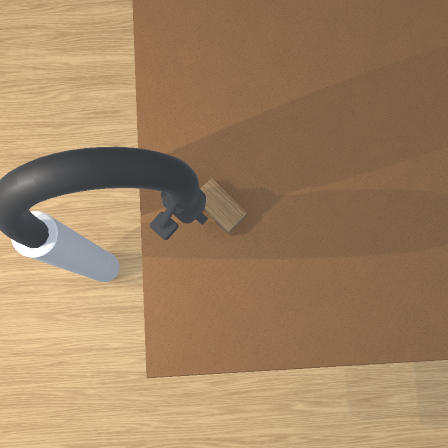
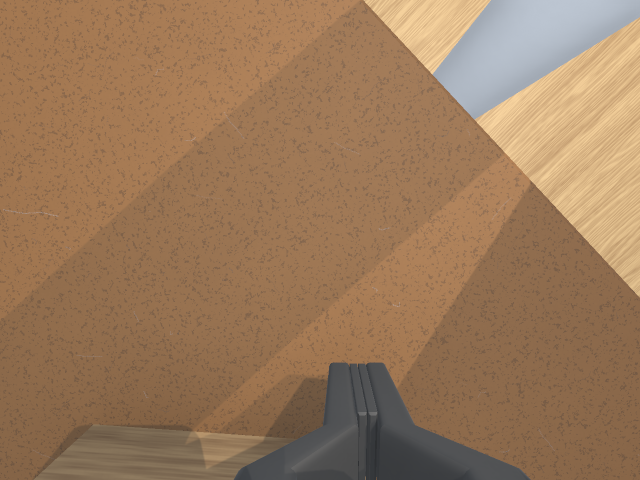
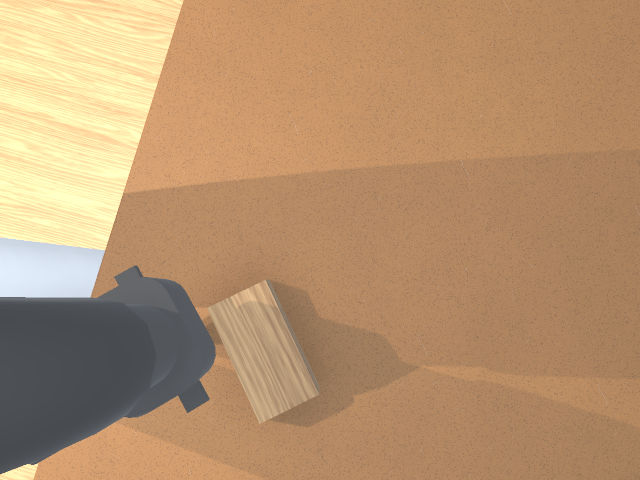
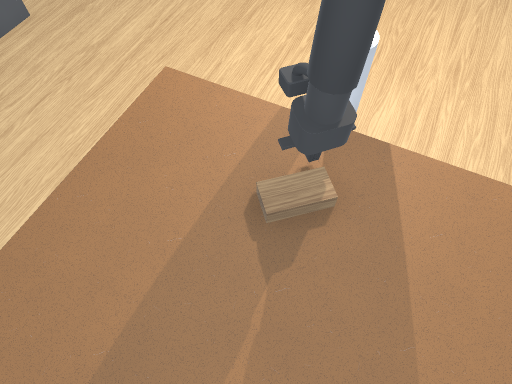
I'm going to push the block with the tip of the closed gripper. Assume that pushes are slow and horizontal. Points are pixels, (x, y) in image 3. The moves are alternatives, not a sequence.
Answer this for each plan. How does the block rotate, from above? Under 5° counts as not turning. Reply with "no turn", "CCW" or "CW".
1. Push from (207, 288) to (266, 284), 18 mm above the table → CW
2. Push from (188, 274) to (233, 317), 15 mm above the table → no turn
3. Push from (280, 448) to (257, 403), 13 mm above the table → CW
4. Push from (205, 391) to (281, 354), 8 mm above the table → CCW
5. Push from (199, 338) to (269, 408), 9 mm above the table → CCW
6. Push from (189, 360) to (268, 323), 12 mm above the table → CW
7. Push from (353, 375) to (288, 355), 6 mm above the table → CW
